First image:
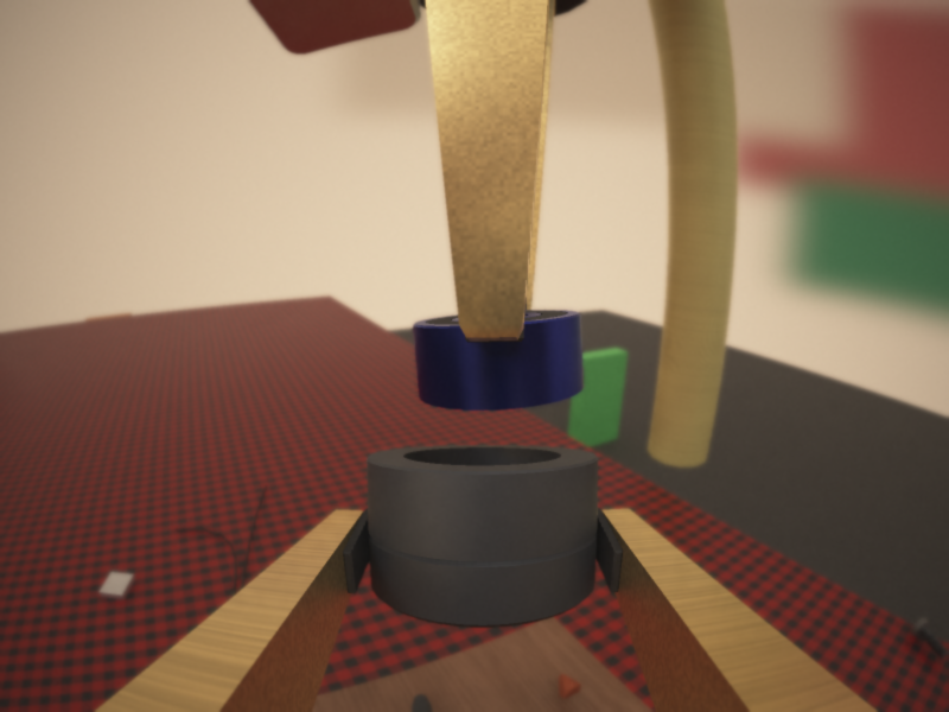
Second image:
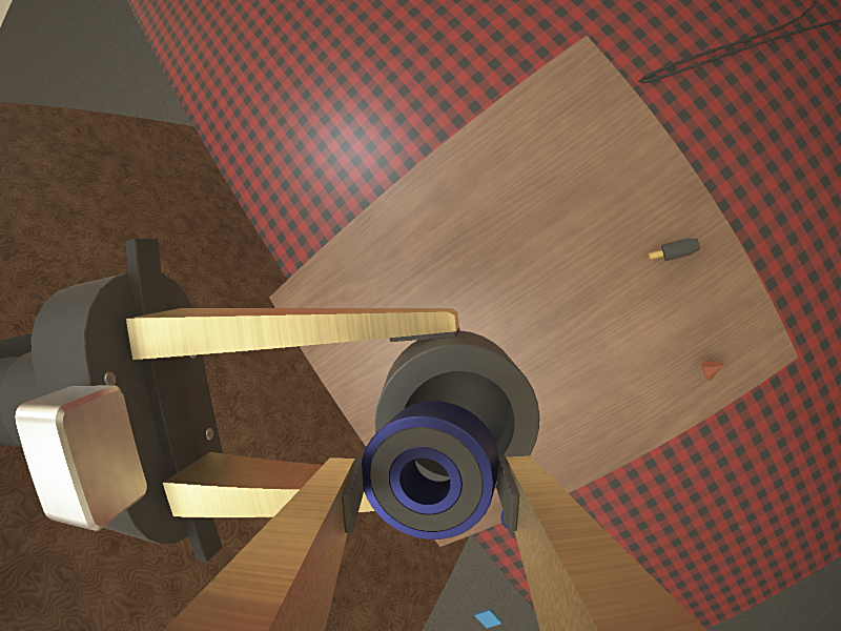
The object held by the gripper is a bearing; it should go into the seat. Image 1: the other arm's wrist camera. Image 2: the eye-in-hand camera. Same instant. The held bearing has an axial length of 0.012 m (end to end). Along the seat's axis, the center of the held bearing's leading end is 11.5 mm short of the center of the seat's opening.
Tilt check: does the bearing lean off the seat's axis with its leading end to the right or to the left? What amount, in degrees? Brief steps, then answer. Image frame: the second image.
Leading end at (437, 460)
10 mm back along its center line: (427, 477)
If it were straight, that would be at (438, 480)
The difference has a component of 11.2 px to the left
At about 5.0 px/mm, that's 11.2 / 5.0 = 2.2 mm
Its rear end leans asin(2.2 / 10) = 13° that way, so its leading end points to the right
So: Right, 13 degrees

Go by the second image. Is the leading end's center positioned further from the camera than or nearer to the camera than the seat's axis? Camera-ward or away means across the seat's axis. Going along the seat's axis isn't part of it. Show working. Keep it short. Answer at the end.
The second image: leading end at (437, 460), seat at (458, 426)
The first image: leading end at (501, 389), seat at (482, 455)
Let g be the gap along the axis, d the offset away from the second image's camera, and s the offset to the right in the second image
s ≈ -5.6 mm
In the second image it looks 6.6 mm out along the axis: 0.35 g + 0.93 d + 0.07 s = 6.6
In the first image it looks 10.8 mm out along the axis: 0.99 g + 0.11 s = 10.8
Solving: g = 11.5 mm, d = 3.2 mm
So: Further

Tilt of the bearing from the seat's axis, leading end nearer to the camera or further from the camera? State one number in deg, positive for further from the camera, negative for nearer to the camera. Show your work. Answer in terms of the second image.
Leading end at (437, 460)
10 mm back along its center line: (427, 477)
If it were straight, that would be at (438, 480)
The difference has a component of 2.9 px nearer to the camera
At about 4.38 px/mm, that's 2.9 / 4.38 = 0.7 mm
Its rear end leans asin(0.7 / 10) = 4° that way, so its leading end points further from the camera
So: 4

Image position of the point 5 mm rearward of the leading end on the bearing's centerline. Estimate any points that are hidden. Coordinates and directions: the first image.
(499, 359)

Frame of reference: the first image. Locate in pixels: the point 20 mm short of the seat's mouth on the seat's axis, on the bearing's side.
(482, 341)

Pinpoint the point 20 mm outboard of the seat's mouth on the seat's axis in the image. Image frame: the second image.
(464, 460)

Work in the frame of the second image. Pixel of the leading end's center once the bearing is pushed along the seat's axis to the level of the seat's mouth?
(436, 440)

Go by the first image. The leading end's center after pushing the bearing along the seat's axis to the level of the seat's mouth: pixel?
(501, 458)
